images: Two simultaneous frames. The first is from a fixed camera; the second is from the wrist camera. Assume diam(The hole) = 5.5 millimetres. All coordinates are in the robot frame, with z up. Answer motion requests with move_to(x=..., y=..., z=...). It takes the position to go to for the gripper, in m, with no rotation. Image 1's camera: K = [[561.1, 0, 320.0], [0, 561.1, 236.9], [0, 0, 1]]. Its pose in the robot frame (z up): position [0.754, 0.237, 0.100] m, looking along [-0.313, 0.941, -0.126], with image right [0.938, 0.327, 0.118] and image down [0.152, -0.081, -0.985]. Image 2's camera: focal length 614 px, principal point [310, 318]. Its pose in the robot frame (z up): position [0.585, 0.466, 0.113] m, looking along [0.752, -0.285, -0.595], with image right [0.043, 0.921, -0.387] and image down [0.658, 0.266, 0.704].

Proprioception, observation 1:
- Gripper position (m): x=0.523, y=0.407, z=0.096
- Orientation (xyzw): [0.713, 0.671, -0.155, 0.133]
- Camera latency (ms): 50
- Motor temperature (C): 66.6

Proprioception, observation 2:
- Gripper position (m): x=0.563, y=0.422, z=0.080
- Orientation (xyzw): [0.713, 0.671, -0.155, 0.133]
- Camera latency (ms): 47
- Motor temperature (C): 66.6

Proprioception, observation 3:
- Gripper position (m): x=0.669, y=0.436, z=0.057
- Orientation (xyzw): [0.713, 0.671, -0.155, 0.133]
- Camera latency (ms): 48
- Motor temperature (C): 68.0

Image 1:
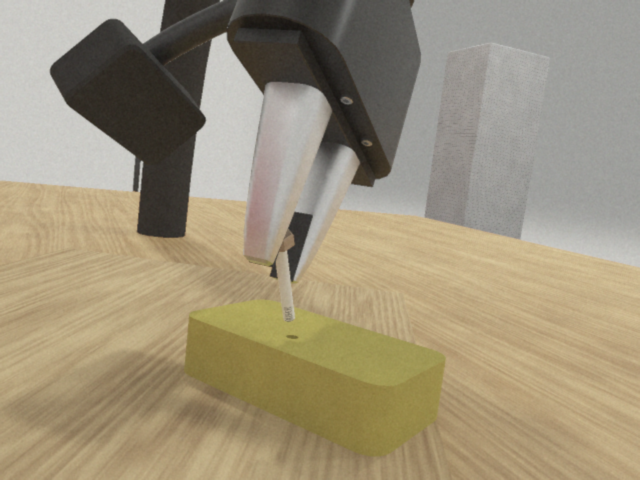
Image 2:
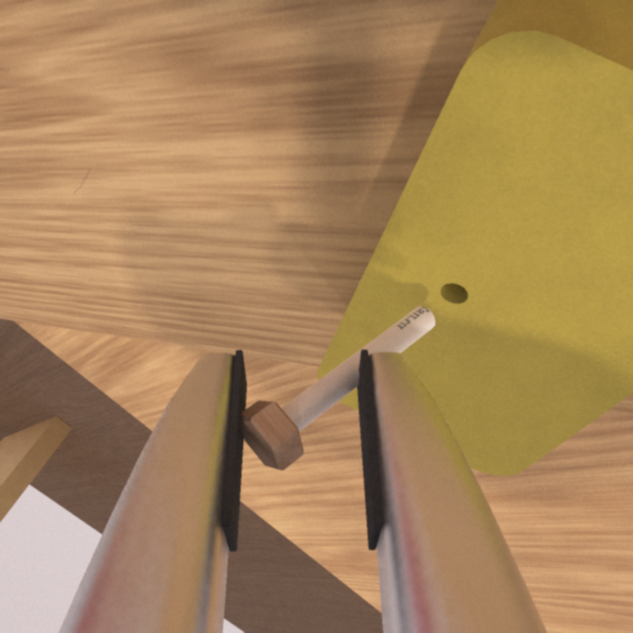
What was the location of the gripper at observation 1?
x=0.523, y=0.407, z=0.096
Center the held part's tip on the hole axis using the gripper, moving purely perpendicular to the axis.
move_to(x=0.670, y=0.439, z=0.057)
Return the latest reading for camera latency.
48 ms
